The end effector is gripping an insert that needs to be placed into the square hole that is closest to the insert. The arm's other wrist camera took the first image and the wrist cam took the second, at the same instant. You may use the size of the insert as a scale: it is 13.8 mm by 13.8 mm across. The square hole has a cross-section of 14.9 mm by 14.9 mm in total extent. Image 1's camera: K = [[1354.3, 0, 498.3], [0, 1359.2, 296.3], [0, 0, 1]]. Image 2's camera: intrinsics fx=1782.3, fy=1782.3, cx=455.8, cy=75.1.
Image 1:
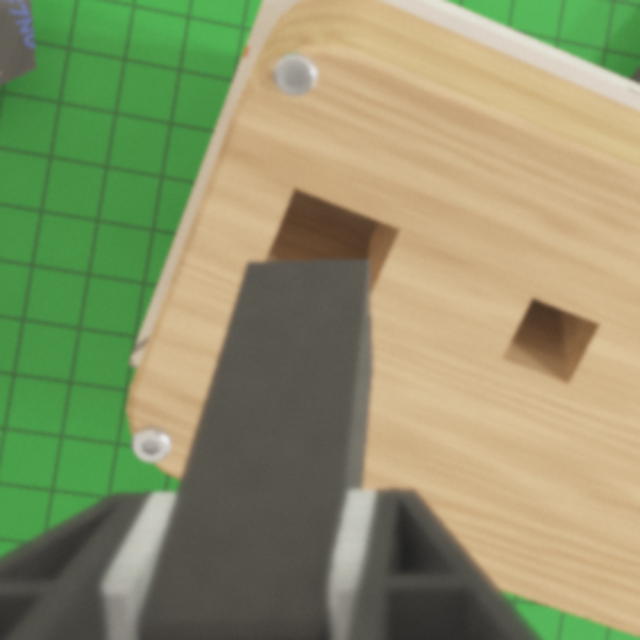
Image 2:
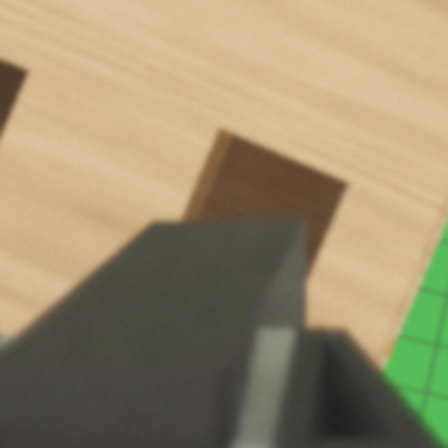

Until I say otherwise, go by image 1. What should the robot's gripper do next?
Turn the insert 24° clockwise, as seen from its back end. Shift the insert 3.8 mm farther from the camera. Then guide it straight in.
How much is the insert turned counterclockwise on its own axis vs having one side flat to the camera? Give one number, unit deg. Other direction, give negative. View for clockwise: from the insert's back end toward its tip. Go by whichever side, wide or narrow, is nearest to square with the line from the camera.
+13
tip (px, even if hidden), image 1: (312, 311)
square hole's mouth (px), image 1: (327, 256)
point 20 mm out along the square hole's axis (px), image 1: (313, 324)
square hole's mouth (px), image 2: (257, 220)
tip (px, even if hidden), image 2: (231, 293)
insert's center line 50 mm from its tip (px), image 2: (146, 426)
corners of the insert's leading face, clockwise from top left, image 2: (163, 227), (297, 226), (299, 358), (165, 360)
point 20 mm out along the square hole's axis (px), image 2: (239, 245)
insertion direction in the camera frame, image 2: [-0.03, -0.04, 1.00]
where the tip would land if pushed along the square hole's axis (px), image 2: (253, 256)
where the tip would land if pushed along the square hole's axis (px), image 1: (329, 229)
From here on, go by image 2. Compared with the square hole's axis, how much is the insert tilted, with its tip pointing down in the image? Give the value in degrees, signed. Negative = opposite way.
0
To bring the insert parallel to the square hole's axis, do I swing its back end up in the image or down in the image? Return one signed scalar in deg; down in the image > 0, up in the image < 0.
0
